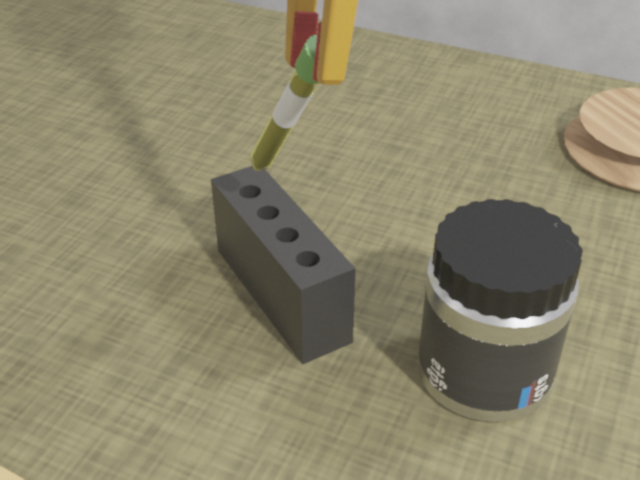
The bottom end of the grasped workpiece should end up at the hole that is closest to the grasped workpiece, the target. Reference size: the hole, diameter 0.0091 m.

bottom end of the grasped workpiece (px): x=256, y=168
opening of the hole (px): x=268, y=212
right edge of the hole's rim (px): x=279, y=212
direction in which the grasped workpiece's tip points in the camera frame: [-0.30, 0.36, 0.88]
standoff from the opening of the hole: 20 mm
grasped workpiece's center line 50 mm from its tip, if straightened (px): x=249, y=49
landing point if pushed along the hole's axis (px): x=258, y=209

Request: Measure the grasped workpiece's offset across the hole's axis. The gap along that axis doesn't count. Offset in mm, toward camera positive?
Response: -2 mm

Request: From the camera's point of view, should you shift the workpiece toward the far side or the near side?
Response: The near side

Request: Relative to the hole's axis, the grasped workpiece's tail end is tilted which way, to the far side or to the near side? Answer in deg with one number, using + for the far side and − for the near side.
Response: -29
